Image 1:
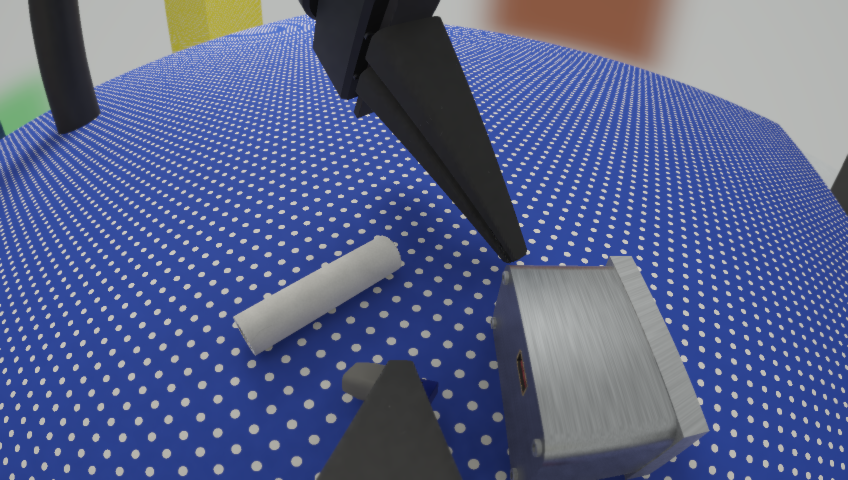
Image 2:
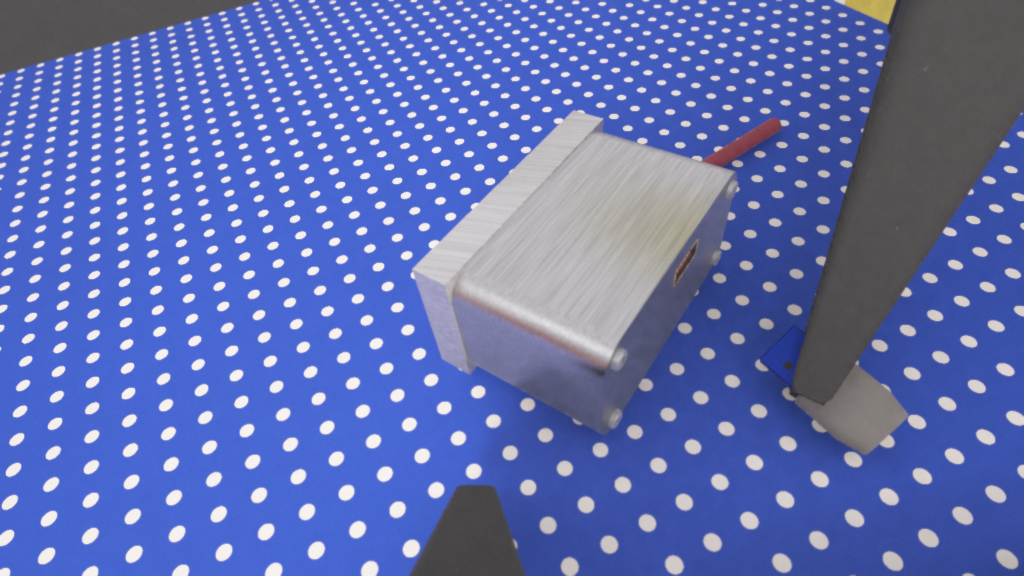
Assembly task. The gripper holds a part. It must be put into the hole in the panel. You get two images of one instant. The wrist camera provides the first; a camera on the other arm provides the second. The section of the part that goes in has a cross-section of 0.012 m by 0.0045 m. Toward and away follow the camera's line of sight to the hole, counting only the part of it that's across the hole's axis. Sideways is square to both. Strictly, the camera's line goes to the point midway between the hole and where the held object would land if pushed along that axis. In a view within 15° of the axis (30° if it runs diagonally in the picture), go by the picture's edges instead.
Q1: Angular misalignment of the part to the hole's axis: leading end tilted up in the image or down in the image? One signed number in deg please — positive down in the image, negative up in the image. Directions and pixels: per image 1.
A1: 10.8
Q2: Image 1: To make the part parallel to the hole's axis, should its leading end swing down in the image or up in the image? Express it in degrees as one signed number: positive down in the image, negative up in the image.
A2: -10.8
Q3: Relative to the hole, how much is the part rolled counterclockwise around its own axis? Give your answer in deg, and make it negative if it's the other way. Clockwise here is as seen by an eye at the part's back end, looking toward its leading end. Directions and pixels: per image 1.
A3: 30.1
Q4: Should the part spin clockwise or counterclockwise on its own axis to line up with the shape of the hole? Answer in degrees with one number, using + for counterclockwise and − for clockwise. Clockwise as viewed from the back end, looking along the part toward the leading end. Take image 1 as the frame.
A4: -30.1
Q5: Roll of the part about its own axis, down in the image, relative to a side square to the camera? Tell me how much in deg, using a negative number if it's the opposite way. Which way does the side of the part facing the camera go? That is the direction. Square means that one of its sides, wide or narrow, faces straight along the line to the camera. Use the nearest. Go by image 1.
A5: 33.6
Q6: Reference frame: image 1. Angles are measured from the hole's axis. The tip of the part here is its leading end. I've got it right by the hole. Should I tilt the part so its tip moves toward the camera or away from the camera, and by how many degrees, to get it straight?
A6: Tip away from the camera, 16.0°
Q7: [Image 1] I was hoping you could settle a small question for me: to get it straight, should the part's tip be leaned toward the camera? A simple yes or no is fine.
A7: No
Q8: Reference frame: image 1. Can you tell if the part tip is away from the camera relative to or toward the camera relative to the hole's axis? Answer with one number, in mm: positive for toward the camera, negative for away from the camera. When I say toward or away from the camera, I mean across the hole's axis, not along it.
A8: -13.6
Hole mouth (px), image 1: [521, 372]
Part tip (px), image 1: [433, 395]
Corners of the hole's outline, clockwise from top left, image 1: [520, 351], [526, 386], [522, 394], [516, 359]
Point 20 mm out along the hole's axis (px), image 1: [456, 373]
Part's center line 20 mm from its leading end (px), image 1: [377, 383]
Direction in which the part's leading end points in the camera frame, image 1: [0.95, 0.10, -0.29]
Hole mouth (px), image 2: [685, 262]
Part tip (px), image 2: [776, 343]
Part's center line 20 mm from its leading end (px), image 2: [846, 402]
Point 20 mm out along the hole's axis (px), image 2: [766, 293]
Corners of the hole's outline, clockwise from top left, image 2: [697, 240], [694, 254], [674, 285], [676, 272]
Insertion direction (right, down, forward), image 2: [-0.82, -0.38, 0.44]
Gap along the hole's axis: 26.1 mm
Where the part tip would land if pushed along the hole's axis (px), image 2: [678, 302]
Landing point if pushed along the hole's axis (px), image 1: [510, 394]
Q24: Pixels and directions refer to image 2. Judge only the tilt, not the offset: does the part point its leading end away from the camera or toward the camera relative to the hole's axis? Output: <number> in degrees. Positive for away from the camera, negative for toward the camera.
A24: 4.9
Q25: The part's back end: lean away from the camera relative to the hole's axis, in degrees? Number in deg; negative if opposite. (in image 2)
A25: -4.9
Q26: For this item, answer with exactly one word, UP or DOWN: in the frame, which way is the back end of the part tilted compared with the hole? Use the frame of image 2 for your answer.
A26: DOWN
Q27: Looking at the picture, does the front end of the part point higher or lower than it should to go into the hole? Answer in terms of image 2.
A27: higher
